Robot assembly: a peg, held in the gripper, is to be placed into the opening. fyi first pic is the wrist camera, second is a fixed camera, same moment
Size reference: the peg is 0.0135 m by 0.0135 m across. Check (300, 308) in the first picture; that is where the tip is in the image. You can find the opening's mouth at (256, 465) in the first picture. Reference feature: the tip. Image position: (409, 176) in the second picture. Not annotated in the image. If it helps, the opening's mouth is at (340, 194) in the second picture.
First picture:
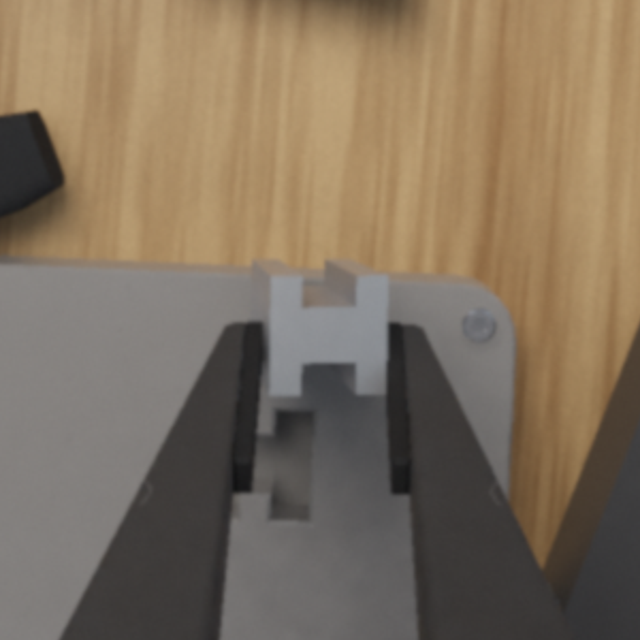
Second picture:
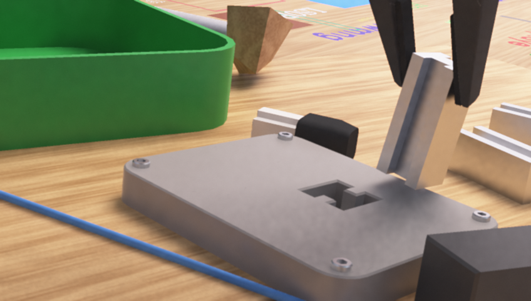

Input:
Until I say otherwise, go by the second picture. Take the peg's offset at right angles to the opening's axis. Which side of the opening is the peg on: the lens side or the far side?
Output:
the far side
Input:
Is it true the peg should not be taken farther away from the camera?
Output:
Yes
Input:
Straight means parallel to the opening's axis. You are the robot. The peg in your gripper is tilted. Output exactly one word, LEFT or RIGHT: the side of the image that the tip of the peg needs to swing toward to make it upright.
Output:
RIGHT
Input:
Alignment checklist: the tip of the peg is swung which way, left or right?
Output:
left
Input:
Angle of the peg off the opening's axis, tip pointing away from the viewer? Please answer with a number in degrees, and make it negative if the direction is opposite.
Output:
0
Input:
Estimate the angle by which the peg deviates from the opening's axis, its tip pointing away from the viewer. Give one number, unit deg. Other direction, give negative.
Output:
0
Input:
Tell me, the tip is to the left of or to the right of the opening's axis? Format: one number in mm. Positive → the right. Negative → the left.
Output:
+17.3
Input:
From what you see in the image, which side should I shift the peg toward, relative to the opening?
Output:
The left
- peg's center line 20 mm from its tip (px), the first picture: (316, 323)
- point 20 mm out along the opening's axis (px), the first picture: (248, 509)
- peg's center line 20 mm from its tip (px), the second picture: (431, 108)
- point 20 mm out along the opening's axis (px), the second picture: (351, 121)
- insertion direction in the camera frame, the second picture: [-0.12, 0.94, 0.31]
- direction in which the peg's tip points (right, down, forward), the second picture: [-0.25, 0.91, 0.33]
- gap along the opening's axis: 2.9 mm
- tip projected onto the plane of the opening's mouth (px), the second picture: (407, 186)
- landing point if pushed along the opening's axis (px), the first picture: (301, 305)
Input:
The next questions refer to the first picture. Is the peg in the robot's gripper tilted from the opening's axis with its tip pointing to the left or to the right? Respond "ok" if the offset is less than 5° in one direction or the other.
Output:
left
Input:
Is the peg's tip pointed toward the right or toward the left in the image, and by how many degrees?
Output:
Toward the left, 7°
